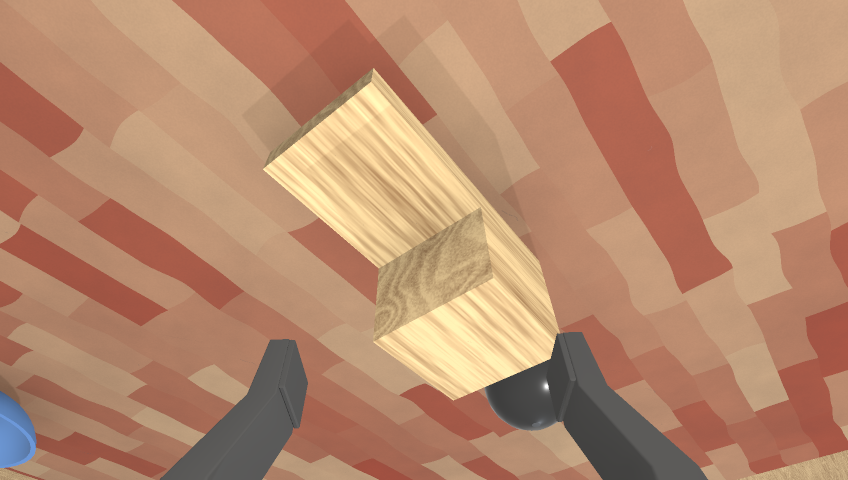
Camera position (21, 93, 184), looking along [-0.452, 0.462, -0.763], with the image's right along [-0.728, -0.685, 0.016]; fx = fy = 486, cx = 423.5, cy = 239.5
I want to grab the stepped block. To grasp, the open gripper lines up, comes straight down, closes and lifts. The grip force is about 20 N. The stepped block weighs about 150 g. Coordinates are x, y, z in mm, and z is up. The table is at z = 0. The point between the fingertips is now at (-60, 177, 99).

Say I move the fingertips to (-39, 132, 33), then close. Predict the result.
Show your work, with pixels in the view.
Open fingertips: (360, 107) and (578, 102)
Their height above the table: 33 mm
Way in: clear.
Between the pads: nothing. They close 20 mm short of it.
Answer: The fingers miss it, and close on air.

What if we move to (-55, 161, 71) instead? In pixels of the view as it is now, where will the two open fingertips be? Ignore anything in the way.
(331, 257) and (560, 251)

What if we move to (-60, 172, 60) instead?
(329, 260) and (536, 255)
